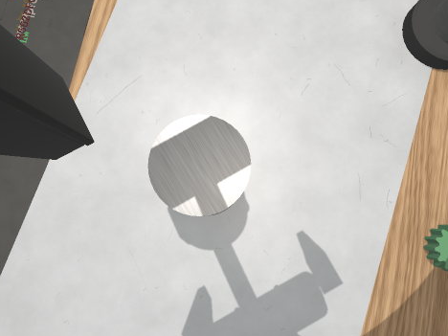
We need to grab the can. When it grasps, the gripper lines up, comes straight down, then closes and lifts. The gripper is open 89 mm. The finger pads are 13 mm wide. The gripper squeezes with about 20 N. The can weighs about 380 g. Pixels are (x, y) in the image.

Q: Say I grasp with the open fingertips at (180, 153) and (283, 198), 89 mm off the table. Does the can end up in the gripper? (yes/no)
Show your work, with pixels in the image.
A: Way in: a finger hits the can at (170, 154).
Answer: no
